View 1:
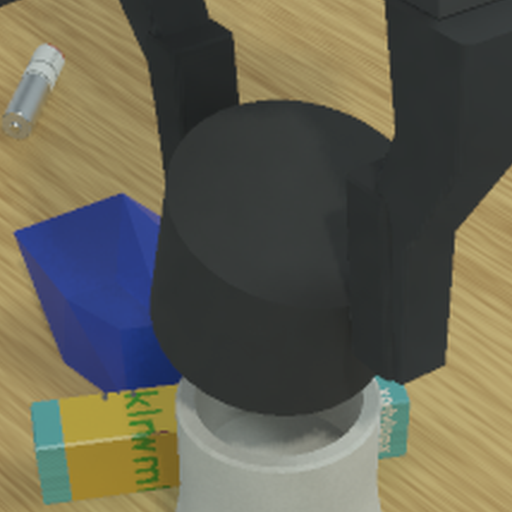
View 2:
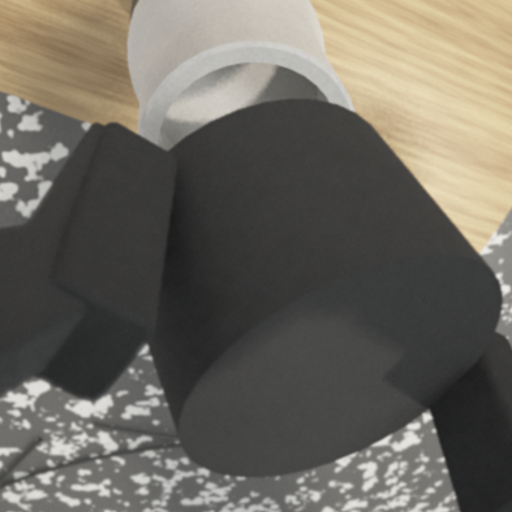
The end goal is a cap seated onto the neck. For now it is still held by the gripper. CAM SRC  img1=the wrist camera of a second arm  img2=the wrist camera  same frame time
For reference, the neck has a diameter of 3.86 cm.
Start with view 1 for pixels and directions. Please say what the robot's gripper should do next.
Swing the cap's tail end 9° left and 13° away from the camera, pivoting on its leading end. Shift the cap 1.2 mm right and 0.8 mm away from the camera. Then slide it straight on.
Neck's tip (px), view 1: (279, 396)
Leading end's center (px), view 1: (272, 314)
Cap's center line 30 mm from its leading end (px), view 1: (300, 202)
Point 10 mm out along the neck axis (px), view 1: (279, 356)
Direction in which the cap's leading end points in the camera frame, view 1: [-0.21, 0.50, 0.84]
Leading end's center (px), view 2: (261, 220)
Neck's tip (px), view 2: (249, 147)
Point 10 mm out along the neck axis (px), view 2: (257, 177)
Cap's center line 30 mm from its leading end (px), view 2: (349, 378)
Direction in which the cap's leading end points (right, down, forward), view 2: [-0.32, -0.51, 0.80]
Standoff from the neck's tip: 20.5 mm
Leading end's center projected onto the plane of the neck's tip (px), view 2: (245, 153)
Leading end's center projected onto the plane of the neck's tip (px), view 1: (272, 399)
